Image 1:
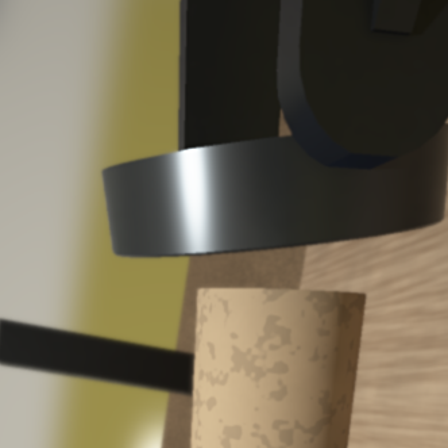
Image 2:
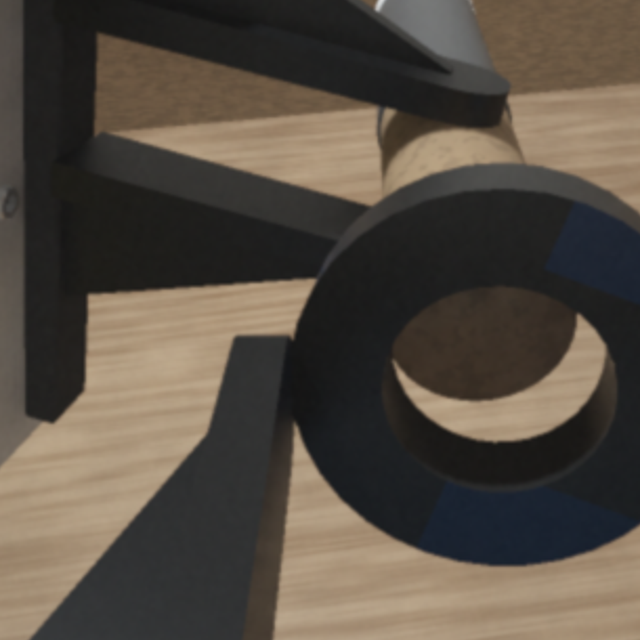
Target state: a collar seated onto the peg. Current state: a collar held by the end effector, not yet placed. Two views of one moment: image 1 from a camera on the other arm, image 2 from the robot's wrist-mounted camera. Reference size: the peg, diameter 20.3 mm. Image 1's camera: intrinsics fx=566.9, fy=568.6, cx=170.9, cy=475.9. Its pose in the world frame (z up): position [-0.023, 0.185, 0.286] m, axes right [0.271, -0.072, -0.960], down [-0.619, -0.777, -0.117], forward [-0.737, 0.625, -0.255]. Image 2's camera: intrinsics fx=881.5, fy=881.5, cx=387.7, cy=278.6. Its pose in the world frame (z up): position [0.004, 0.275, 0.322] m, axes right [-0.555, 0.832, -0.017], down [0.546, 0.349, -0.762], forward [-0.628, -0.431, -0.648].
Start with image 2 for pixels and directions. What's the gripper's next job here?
Tilt the collar's rear end 5 degrees right and 11 degrees away from the camera, pivoting on its leading end. Shift the collar 1.2 mm left and 1.3 mm away from the camera. Then push it straight on.
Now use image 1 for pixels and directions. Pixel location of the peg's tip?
[279, 291]
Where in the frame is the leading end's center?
[269, 236]
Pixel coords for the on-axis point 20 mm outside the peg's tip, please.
[295, 104]
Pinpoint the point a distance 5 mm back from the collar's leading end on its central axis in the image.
[268, 189]
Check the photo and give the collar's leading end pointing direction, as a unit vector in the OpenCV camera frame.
[0.10, 0.90, 0.43]
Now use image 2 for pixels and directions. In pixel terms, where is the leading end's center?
[497, 350]
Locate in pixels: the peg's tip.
[480, 326]
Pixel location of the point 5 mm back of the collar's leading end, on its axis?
[497, 374]
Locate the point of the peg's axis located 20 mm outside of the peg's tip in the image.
[505, 458]
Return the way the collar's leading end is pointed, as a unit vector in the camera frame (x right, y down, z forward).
[0.11, -0.37, 0.92]
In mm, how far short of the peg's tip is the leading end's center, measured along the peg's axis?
6.3 mm
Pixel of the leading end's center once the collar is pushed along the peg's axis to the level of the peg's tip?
[490, 314]
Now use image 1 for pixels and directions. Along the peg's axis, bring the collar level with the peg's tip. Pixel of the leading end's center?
[265, 291]
